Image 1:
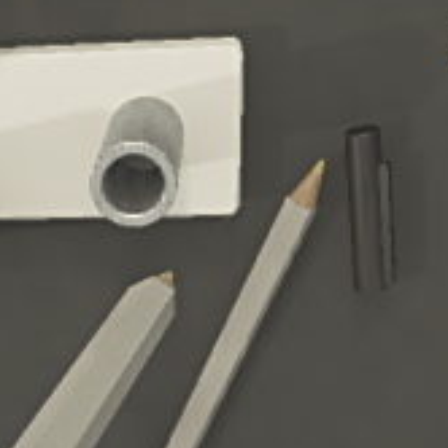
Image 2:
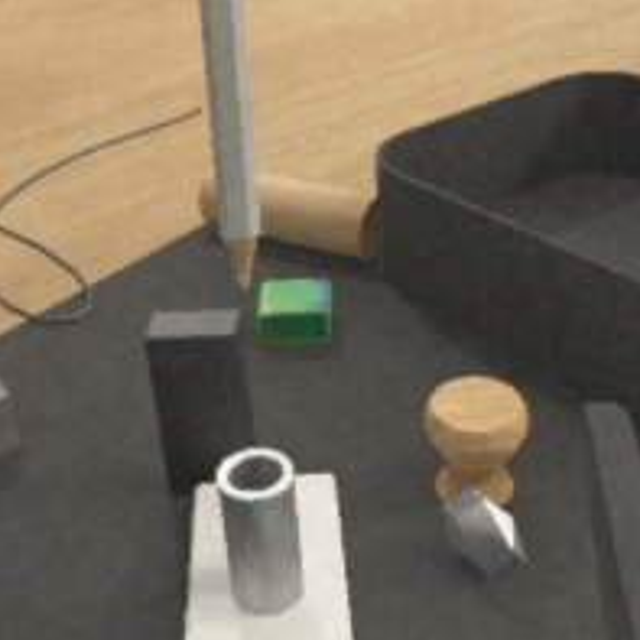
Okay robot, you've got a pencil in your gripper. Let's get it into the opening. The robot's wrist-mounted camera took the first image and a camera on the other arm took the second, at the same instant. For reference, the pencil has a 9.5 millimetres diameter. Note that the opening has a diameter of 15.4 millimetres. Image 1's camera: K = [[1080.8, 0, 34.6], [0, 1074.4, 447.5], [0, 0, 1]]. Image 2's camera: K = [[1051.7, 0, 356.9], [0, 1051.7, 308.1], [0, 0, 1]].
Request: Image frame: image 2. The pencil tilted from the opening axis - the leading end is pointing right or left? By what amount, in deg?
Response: 1.5° left
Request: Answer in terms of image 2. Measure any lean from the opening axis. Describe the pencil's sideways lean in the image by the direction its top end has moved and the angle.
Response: Right, 1.5°
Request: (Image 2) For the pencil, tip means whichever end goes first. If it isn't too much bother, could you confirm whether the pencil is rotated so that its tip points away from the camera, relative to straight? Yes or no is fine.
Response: No
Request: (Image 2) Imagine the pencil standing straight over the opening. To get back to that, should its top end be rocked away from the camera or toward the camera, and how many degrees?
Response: Toward the camera, 11.2 degrees.
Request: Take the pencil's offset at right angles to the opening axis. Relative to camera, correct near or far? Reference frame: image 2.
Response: Far
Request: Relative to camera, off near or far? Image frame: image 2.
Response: Near
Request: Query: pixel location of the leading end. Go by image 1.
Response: x=170, y=274
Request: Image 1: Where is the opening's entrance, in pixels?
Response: x=133, y=185
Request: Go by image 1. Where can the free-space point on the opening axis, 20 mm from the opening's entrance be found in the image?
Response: x=126, y=213
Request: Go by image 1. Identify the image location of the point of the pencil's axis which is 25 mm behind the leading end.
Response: x=134, y=327
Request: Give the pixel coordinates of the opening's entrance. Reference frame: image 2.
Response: x=254, y=472
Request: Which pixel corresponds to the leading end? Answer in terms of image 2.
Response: x=245, y=288
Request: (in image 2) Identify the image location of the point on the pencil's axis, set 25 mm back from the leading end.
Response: x=236, y=184
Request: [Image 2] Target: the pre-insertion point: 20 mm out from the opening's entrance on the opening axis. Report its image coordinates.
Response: x=248, y=414
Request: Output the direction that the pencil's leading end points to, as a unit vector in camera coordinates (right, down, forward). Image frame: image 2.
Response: [0.04, 0.94, 0.34]
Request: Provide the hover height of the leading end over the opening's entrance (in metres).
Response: 0.0653
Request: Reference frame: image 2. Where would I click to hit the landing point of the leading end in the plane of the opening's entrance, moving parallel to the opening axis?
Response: x=268, y=500
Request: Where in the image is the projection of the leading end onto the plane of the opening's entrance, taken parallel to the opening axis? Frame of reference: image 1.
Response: x=182, y=170
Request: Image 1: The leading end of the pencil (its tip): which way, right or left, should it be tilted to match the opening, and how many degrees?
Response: Left, 11.2°
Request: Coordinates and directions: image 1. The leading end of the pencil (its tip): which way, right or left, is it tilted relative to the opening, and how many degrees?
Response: Right, 11.2°
